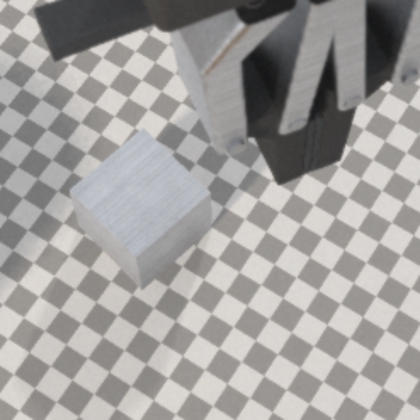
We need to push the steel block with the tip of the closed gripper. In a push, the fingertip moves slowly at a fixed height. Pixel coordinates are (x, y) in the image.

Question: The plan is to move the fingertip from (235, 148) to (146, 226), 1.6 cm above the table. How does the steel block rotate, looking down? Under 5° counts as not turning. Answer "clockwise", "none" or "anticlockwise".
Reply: clockwise
